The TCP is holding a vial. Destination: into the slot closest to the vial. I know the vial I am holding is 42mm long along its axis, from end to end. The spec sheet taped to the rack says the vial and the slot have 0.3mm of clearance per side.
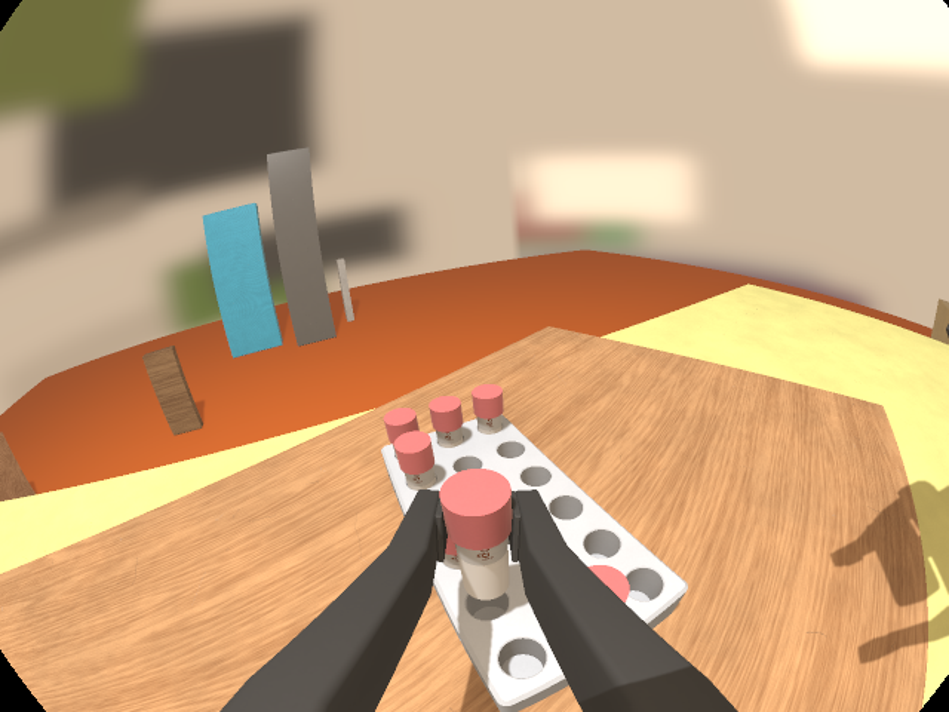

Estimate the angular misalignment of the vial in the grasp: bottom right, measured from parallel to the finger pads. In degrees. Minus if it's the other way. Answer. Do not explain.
4.6
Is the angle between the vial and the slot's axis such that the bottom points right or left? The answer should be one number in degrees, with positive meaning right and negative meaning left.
-0.7
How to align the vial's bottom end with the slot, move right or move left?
left
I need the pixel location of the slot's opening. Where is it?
(487, 601)
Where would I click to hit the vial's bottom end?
(486, 583)
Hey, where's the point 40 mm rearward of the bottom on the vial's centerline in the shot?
(476, 497)
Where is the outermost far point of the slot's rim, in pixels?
(484, 585)
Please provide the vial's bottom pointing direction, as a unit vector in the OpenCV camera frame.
[0.07, 0.94, 0.33]
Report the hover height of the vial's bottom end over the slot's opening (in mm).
15.2 mm
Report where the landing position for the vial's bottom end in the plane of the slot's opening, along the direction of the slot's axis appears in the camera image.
(490, 603)
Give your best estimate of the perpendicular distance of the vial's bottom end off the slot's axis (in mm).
1.2 mm
